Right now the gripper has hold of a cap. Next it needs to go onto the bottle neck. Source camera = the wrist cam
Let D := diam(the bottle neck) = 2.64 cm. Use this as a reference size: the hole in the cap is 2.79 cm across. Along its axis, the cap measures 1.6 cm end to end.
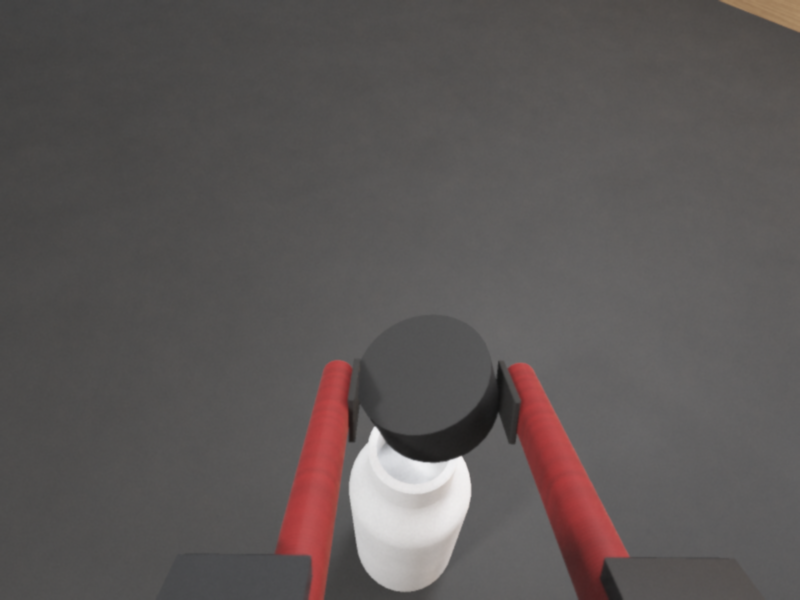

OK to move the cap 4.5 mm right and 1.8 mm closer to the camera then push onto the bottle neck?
Not yet. That move goes the wrong way. Swing the cap's top 17° right and 3° farther from the camera, pivoting on its lower end. Move the cap 4.5 mm left and 1.8 mm closer to the camera. Then push it straight on.
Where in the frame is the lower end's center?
(436, 402)
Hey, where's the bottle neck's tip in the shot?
(413, 447)
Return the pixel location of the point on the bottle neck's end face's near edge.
(407, 490)
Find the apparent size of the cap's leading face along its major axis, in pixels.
126
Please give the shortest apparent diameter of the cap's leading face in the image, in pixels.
111
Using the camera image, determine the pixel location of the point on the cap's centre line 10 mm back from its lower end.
(427, 382)
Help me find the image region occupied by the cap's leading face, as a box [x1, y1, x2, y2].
[376, 349, 499, 463]
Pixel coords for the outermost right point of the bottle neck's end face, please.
(457, 453)
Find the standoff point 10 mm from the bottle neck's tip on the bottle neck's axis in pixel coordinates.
(415, 431)
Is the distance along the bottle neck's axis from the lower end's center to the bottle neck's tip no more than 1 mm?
no
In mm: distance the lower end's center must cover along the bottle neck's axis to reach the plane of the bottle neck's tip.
23.9 mm
